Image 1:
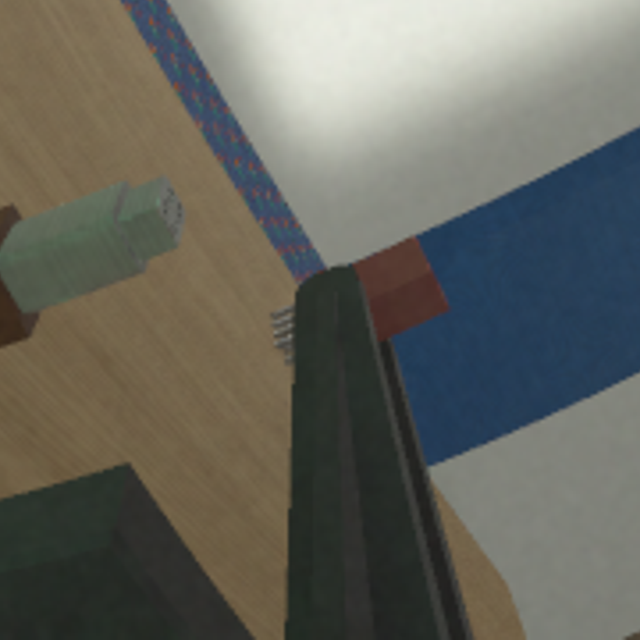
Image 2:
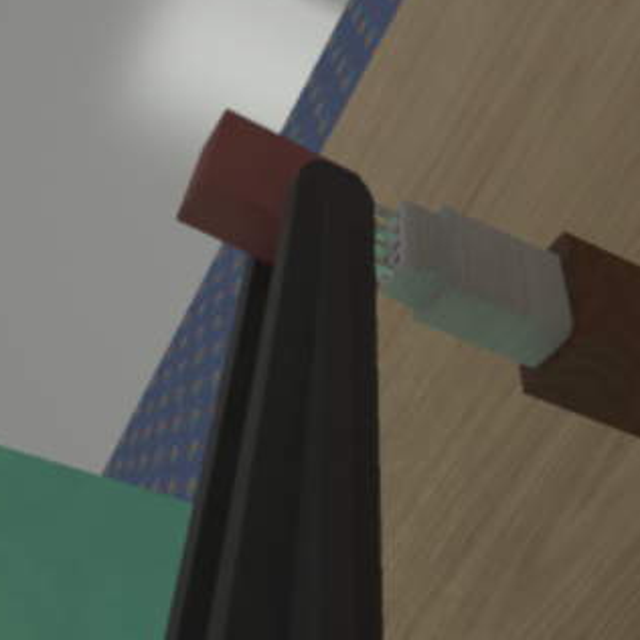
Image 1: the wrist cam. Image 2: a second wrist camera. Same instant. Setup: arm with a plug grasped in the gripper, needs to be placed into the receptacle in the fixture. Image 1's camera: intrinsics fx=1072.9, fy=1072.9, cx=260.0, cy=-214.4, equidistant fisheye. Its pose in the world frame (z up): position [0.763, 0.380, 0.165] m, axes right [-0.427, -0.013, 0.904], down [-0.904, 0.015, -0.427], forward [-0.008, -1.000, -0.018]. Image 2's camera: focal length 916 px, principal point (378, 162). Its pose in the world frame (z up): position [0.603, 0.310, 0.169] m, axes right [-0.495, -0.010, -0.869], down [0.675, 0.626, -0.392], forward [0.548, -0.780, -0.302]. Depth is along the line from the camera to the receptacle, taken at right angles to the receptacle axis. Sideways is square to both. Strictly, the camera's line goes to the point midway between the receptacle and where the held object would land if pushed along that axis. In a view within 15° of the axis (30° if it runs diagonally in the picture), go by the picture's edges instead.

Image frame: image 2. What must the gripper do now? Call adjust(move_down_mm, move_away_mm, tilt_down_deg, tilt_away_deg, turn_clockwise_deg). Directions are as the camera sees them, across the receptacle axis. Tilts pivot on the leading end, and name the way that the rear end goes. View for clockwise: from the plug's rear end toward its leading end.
adjust(-1.2, 32.3, 3, -3, 0)
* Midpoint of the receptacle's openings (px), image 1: (172, 209)
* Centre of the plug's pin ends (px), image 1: (278, 339)
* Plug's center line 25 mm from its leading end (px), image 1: (417, 278)
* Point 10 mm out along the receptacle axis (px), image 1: (221, 189)
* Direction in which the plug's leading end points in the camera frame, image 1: [-0.91, 0.42, -0.05]
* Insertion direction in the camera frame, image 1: [-0.90, 0.43, 0.02]
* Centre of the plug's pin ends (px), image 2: (387, 252)
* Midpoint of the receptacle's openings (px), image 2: (390, 245)
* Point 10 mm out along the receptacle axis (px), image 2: (339, 223)
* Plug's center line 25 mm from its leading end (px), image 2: (220, 170)
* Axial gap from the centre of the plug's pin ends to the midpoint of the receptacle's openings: 12.0 mm
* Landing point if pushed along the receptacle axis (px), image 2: (462, 283)
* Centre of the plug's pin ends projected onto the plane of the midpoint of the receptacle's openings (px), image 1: (212, 364)
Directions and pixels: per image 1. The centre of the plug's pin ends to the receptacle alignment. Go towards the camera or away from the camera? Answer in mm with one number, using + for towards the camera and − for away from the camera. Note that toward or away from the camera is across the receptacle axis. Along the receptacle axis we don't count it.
-15.5
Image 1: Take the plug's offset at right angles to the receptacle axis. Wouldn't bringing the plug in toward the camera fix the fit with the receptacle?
No
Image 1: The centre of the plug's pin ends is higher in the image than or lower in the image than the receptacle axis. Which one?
Lower
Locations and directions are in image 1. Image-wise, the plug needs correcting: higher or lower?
Higher
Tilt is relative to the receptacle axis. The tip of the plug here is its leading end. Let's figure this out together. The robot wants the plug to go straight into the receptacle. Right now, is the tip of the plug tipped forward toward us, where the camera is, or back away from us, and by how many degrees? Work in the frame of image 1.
Forward toward us, 4 degrees.
